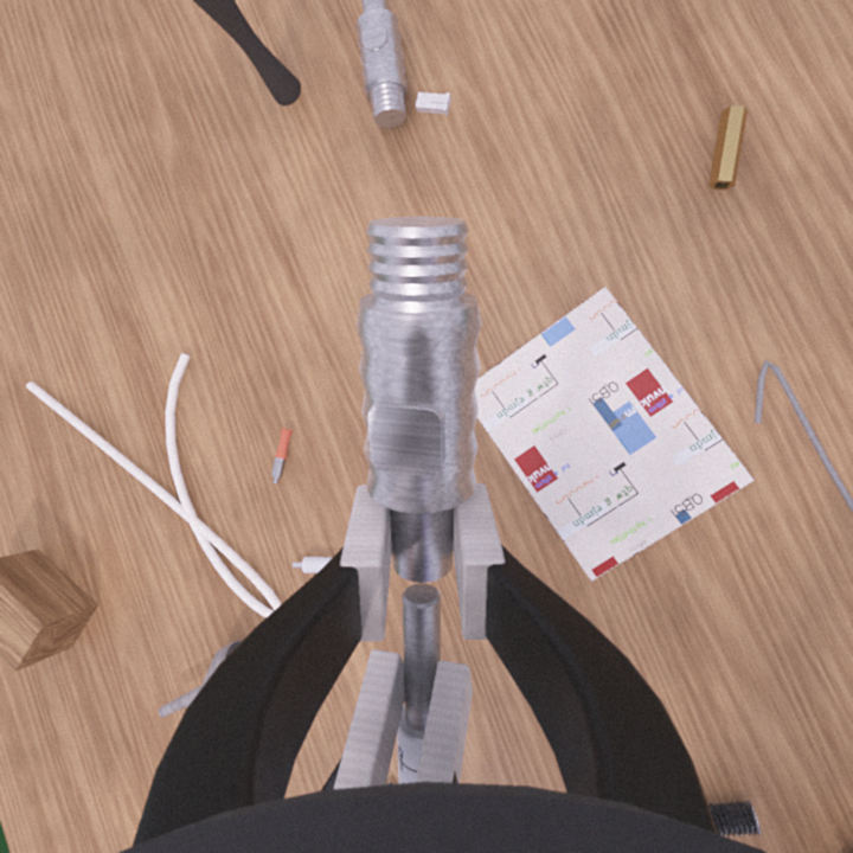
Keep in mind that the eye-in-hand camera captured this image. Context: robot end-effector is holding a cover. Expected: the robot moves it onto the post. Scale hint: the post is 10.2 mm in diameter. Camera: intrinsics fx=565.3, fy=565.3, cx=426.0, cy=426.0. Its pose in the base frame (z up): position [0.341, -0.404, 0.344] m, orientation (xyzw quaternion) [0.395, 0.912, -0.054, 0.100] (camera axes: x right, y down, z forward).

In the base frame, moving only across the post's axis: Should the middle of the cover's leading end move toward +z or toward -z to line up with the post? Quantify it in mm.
+z, 4 mm
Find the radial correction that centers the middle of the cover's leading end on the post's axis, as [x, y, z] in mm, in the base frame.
[0.8, 1.2, 3.6]
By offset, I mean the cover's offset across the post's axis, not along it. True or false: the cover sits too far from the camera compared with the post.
True
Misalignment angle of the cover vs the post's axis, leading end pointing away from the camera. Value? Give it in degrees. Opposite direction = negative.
6.2
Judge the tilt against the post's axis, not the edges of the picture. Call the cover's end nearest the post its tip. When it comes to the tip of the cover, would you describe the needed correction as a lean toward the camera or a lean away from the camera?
Toward
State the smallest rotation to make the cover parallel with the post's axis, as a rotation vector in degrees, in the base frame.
[4, -4, 1]
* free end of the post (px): x=421, y=593
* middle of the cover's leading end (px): x=422, y=562
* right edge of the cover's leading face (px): x=453, y=562
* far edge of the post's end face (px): x=421, y=583
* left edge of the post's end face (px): x=404, y=593
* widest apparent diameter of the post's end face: 33 px
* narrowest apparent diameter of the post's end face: 21 px
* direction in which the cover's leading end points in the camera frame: [0.01, 0.90, 0.44]
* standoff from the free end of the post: 7 mm
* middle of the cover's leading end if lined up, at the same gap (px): x=420, y=571
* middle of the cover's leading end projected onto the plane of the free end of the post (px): x=423, y=584
